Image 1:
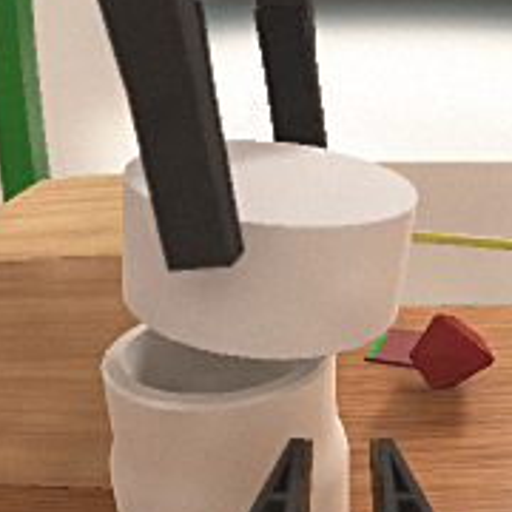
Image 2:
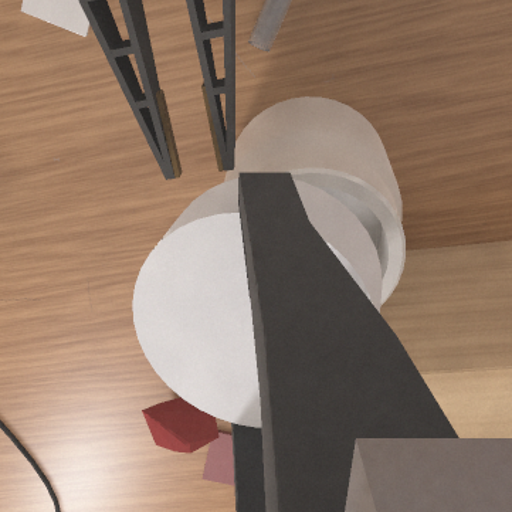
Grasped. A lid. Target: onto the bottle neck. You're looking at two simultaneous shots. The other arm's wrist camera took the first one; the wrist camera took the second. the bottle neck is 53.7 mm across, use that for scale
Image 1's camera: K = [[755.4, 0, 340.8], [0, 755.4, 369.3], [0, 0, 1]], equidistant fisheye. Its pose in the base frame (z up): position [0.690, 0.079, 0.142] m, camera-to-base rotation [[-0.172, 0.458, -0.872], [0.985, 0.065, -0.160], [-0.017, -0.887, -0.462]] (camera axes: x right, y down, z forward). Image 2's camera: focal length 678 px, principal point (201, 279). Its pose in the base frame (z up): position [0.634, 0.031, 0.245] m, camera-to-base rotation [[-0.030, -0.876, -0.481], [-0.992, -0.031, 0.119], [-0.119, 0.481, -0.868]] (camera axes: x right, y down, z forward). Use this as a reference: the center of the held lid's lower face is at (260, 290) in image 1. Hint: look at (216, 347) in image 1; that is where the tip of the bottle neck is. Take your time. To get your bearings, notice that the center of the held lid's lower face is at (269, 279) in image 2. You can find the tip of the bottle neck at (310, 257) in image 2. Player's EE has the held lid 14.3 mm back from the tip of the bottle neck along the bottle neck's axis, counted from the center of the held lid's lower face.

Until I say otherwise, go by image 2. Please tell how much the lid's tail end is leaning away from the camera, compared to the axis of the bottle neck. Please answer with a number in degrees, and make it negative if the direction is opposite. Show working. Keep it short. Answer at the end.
Leading end at (269, 279)
20 mm back along its center line: (254, 316)
If it were straight, that would be at (266, 318)
The difference has a component of 1.8 px towards the camera
At about 3.45 px/mm, that's 1.8 / 3.45 = 0.5 mm
Its tail end leans asin(0.5 / 20) = 1° that way, so its leading end points away from the camera
So: -1
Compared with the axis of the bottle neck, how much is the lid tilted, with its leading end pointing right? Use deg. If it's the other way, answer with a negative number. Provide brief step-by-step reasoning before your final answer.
Leading end at (269, 279)
20 mm back along its center line: (254, 316)
If it were straight, that would be at (266, 318)
The difference has a component of 12.2 px left
At about 4.07 px/mm, that's 12.2 / 4.07 = 3.0 mm
Its tail end leans asin(3.0 / 20) = 9° that way, so its leading end points right
So: 9
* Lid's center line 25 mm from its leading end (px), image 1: (271, 179)
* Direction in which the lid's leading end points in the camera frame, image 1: [-0.13, 0.86, 0.50]
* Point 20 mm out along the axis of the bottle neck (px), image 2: (311, 292)
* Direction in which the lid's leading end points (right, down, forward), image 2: [0.27, -0.45, 0.85]
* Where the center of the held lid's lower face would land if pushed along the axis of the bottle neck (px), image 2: (270, 256)
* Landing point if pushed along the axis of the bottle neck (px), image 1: (264, 350)
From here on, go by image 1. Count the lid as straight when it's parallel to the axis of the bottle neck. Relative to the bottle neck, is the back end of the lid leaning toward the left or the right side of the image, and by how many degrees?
Toward the right side, 8 degrees
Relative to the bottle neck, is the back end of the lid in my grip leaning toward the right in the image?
Yes
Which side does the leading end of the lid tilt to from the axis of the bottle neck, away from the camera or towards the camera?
Away
